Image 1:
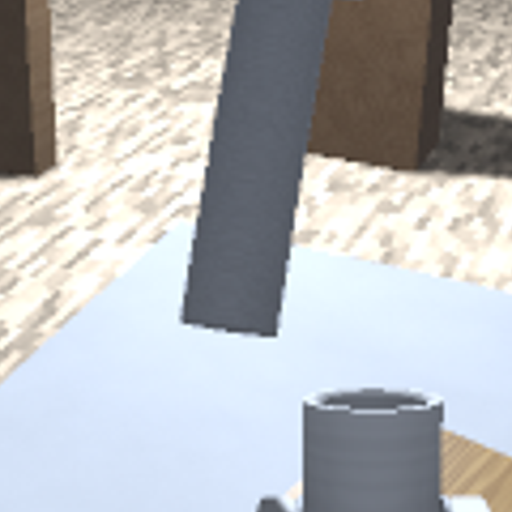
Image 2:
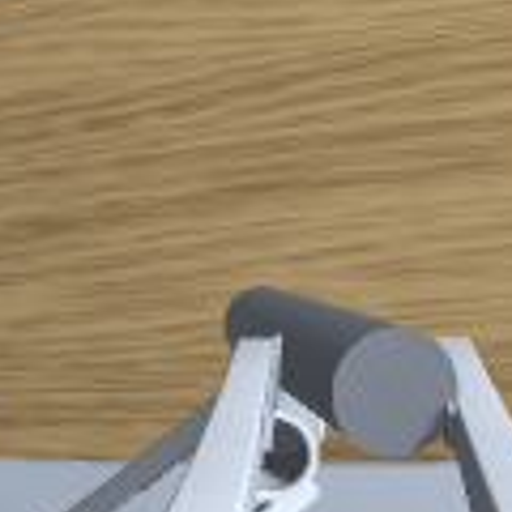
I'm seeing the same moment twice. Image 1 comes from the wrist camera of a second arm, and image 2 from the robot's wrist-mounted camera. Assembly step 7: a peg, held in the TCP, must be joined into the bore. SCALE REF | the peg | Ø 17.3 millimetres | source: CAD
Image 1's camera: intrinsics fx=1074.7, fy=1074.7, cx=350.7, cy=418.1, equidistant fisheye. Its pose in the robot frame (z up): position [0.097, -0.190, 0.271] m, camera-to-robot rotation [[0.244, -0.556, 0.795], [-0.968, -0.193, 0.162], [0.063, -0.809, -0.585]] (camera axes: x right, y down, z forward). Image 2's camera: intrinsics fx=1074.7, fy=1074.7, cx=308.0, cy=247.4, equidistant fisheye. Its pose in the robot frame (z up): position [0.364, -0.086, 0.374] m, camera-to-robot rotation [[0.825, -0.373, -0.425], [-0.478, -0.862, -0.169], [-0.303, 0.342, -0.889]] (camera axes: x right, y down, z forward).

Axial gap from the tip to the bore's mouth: 9 mm
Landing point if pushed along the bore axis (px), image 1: (229, 380)
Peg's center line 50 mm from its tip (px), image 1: (273, 58)
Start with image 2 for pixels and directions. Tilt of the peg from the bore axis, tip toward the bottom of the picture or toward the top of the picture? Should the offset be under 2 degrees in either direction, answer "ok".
ok
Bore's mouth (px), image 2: (270, 456)
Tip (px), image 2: (262, 325)
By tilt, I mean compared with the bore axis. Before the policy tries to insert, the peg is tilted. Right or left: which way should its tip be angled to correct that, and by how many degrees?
Right, 13.7 degrees
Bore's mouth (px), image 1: (372, 398)
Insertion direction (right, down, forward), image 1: [0.00, 0.98, 0.19]
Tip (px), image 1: (228, 328)
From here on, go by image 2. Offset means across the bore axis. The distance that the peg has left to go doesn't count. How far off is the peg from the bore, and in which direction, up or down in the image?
32 mm up
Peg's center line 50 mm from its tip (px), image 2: (312, 350)
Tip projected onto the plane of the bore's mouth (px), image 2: (264, 321)
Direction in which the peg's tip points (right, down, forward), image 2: [-0.22, -0.02, 0.98]
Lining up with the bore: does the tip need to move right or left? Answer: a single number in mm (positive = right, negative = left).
1
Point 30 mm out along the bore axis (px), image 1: (373, 206)
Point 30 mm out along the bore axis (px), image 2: (262, 487)
